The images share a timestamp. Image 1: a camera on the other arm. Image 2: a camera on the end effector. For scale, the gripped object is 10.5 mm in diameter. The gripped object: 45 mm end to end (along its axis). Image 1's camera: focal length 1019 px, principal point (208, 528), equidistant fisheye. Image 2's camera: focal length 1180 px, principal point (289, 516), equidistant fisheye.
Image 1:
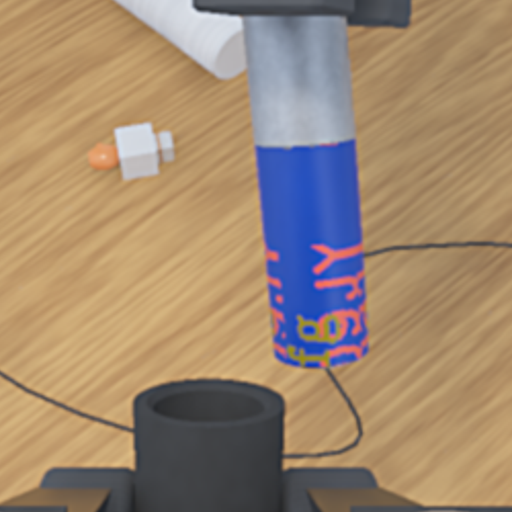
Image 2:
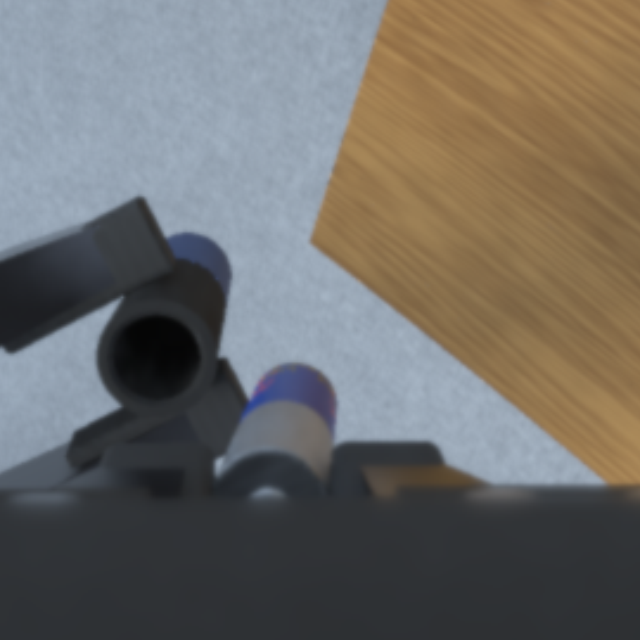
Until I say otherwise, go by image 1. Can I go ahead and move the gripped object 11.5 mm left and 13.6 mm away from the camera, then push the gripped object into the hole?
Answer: No. That move goes the wrong way. Swing the gripped object's back end 6° right, pivoting on its tip. Move the gripped object 11.5 mm left and 13.6 mm towards the camera. Then guide it straight in.
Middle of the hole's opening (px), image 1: (208, 401)
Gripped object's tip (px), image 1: (321, 354)
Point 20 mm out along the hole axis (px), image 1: (208, 197)
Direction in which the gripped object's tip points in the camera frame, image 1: [0.10, 0.88, 0.46]
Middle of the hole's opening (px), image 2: (156, 359)
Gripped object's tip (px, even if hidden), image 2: (294, 403)
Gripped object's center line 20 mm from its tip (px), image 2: (285, 441)
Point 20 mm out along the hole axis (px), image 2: (139, 405)
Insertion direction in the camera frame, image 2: [-0.02, -0.37, 0.93]
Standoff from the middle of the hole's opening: 1.1 mm
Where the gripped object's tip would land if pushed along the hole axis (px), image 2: (294, 401)
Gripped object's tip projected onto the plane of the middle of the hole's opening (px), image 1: (321, 364)
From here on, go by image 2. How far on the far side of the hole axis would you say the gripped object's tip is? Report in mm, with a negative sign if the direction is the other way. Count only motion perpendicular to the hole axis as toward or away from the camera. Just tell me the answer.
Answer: 3.1
